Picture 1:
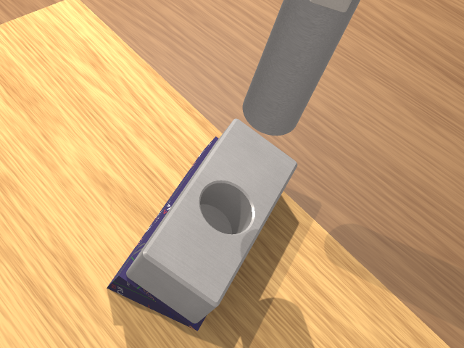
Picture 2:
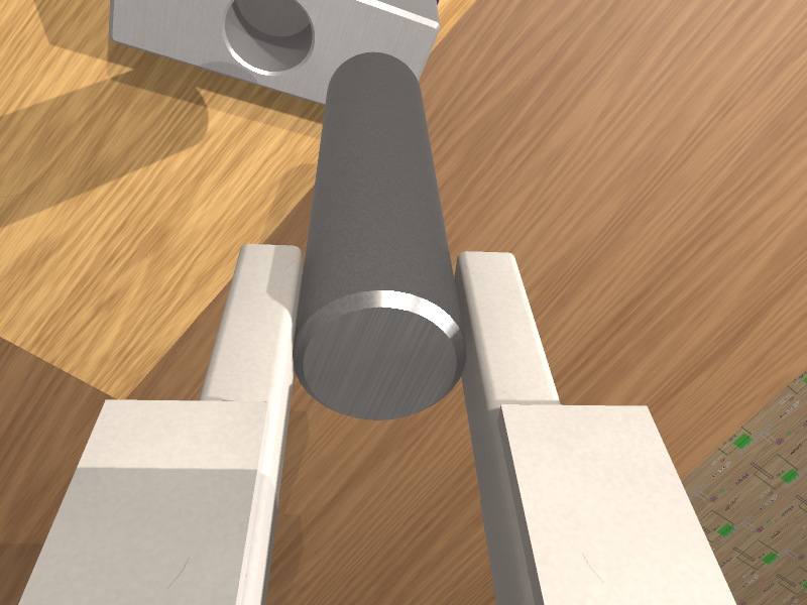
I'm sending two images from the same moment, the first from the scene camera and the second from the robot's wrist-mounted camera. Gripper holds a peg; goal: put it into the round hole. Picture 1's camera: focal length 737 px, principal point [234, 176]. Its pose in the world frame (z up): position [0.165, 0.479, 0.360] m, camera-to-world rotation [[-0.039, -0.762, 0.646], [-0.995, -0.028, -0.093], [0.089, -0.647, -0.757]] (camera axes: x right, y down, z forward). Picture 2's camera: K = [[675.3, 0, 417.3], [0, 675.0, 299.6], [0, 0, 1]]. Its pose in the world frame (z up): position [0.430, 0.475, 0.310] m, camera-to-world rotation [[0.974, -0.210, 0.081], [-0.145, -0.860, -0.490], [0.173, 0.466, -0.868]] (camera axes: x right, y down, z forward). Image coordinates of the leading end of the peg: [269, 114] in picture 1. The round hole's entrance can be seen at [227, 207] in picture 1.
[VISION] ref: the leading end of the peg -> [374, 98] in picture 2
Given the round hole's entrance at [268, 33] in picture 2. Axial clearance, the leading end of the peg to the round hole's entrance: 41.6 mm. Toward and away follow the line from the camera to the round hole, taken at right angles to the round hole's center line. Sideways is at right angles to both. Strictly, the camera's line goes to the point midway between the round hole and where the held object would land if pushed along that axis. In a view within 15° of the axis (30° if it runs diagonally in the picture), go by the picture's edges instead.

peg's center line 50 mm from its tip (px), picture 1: [297, 52]
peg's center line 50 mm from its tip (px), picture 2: [375, 165]
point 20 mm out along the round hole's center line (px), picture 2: [262, 61]
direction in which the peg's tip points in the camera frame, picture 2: [-0.06, -0.60, 0.79]
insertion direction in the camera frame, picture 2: [-0.04, -0.75, 0.66]
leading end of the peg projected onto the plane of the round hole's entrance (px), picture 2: [374, 36]
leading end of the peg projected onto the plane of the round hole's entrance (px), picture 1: [237, 151]
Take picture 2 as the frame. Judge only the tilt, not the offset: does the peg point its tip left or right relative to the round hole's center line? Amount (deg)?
right, 1 degree
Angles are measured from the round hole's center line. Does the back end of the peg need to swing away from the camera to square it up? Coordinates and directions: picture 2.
Yes
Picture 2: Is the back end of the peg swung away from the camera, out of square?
No
